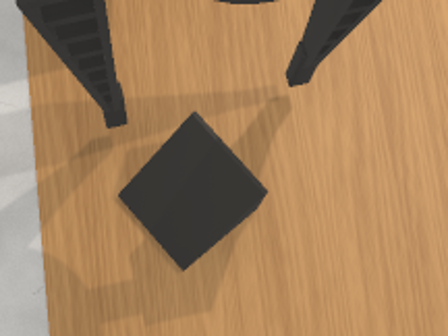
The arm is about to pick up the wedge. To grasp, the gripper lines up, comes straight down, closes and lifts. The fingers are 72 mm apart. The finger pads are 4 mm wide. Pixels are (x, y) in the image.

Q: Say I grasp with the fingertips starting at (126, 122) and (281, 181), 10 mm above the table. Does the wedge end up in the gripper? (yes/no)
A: no
